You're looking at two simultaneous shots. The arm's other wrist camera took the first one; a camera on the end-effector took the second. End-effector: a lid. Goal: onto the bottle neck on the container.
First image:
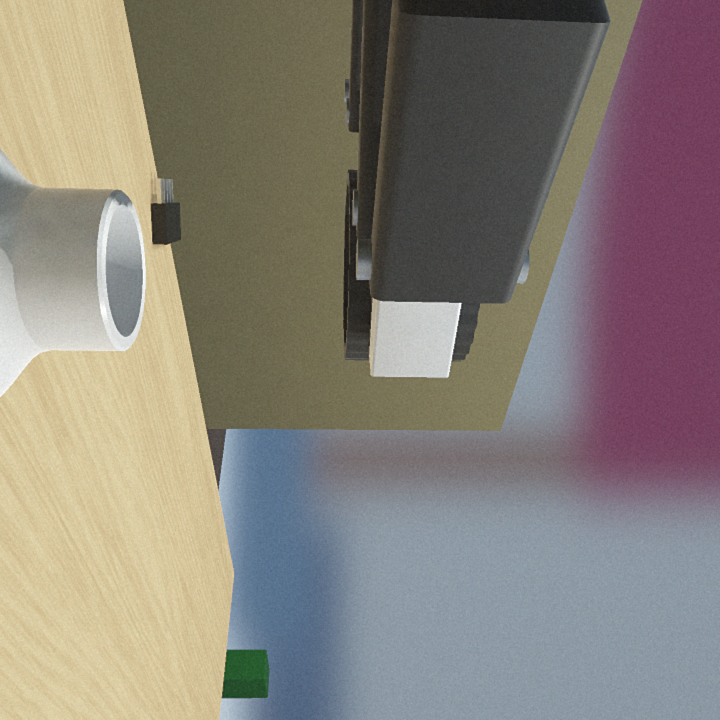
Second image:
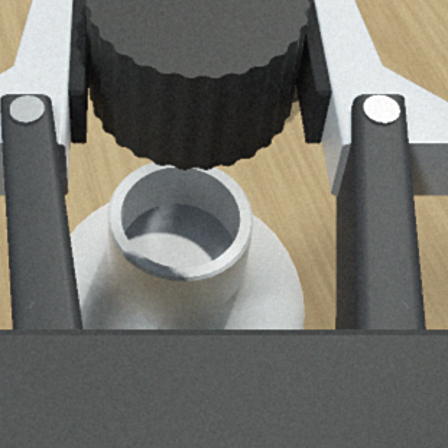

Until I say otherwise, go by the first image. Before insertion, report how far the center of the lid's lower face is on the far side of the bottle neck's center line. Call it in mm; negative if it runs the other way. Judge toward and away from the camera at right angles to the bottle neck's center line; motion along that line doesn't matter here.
-0.8
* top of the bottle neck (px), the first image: [125, 271]
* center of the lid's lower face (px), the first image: [346, 266]
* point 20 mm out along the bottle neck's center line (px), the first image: [244, 274]
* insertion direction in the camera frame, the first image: [-1.00, -0.01, -0.06]
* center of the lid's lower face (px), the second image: [190, 88]
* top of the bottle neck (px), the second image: [180, 215]
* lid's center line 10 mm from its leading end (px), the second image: [193, 44]
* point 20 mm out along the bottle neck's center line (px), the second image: [185, 148]
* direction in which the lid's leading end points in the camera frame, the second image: [0.00, 0.71, 0.70]
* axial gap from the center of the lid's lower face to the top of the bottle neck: 37.4 mm
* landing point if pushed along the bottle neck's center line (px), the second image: [180, 223]
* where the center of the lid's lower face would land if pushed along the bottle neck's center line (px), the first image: [124, 261]
